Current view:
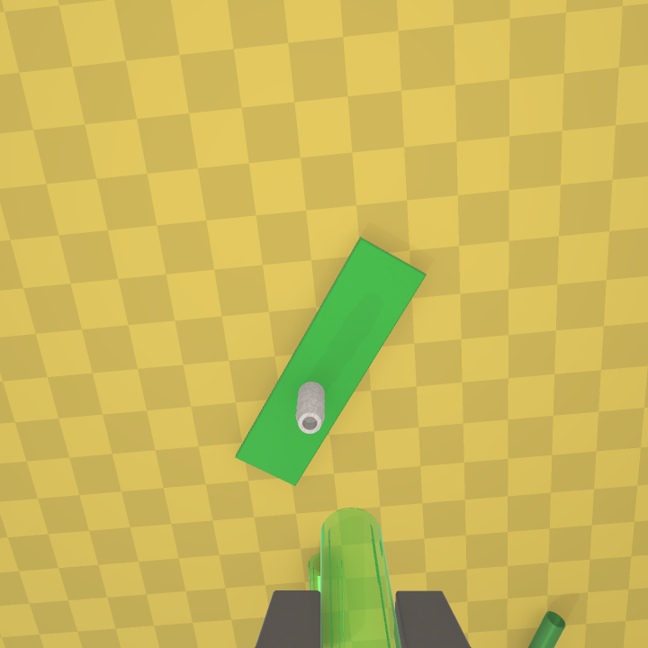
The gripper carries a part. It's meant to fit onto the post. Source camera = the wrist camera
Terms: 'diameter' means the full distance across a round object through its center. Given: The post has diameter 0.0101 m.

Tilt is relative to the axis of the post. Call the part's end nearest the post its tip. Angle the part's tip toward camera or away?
toward

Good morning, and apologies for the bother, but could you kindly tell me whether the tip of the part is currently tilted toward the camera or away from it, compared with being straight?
Away

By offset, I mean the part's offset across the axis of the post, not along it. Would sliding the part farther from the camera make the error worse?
No

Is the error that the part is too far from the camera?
No

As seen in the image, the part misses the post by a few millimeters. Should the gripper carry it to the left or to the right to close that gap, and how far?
To the left, 11.2 mm

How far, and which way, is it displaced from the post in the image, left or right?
11.2 mm right
